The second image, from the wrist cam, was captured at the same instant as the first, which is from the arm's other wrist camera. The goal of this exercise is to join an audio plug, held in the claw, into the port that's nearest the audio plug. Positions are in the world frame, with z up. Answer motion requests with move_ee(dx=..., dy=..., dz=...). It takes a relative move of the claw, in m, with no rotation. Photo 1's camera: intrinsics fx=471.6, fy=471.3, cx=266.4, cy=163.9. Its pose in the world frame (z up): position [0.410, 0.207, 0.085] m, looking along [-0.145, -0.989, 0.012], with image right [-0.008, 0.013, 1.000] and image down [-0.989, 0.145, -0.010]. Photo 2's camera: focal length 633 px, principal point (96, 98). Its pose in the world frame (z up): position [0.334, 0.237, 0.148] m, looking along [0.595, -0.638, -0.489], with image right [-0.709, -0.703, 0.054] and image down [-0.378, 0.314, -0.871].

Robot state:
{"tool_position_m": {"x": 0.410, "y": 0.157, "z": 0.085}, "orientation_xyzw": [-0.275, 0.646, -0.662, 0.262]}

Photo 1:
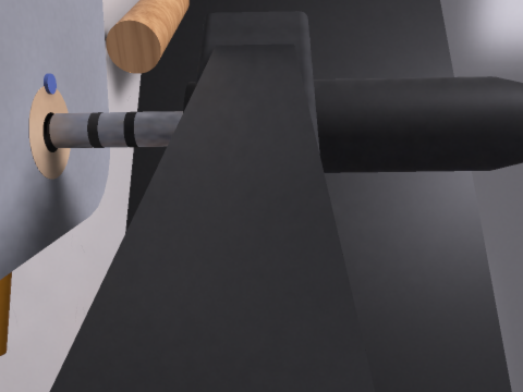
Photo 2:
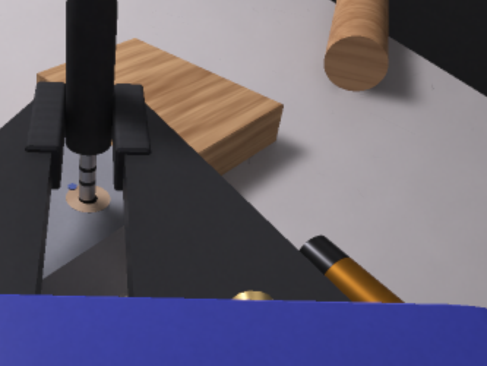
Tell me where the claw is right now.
{"x": 0.410, "y": 0.157, "z": 0.085}
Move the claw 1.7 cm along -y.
move_ee(dx=0.000, dy=-0.017, dz=0.000)
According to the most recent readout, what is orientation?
[-0.275, 0.646, -0.662, 0.262]
